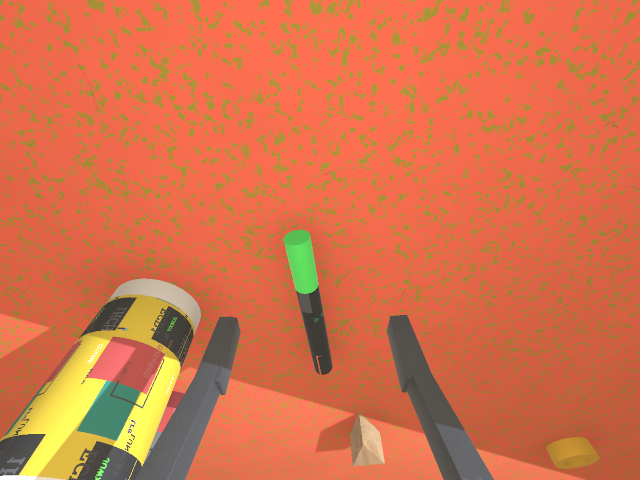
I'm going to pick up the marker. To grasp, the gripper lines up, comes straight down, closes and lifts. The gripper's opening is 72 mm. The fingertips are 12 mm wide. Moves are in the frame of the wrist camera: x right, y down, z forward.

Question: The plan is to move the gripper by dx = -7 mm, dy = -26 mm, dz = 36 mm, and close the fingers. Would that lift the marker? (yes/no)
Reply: no

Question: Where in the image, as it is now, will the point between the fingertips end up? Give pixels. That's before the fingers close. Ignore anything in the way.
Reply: [303, 264]

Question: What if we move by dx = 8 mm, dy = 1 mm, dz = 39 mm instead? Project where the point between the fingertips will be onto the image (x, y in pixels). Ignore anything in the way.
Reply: [328, 307]

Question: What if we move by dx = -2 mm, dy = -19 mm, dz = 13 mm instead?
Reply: [311, 280]
